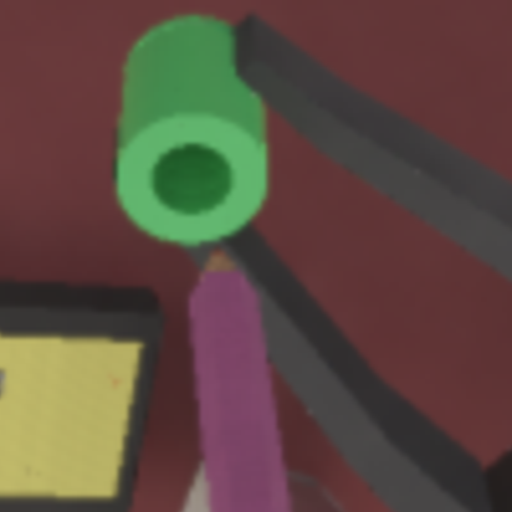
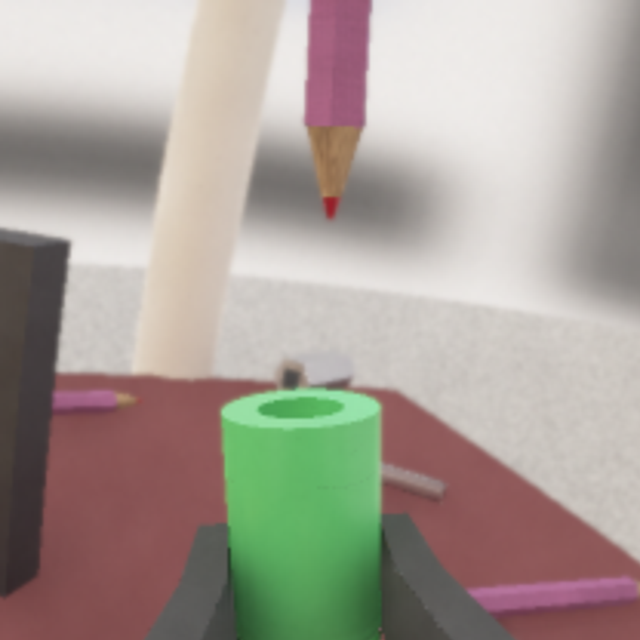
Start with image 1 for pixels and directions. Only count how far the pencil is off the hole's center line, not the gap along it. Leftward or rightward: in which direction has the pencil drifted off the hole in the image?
Rightward

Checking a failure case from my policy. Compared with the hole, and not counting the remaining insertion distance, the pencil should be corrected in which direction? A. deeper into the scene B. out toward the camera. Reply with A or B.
A

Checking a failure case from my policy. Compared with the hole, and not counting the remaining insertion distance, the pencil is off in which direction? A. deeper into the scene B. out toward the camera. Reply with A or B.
B

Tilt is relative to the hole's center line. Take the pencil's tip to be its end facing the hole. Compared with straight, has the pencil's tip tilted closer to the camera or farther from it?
Farther from the camera.

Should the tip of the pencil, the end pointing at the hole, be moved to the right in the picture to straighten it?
Yes

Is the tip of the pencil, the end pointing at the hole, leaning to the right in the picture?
No

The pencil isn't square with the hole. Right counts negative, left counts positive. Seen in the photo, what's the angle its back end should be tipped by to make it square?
2.6°
